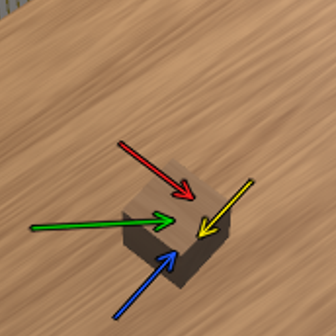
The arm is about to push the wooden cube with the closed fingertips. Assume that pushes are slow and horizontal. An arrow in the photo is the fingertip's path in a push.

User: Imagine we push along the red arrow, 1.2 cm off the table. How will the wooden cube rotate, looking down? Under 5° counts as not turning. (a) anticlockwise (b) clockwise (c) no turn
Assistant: b

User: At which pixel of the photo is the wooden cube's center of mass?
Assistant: [176, 223]

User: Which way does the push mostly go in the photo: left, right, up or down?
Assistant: right

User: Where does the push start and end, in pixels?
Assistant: From [120, 144] to [191, 197]
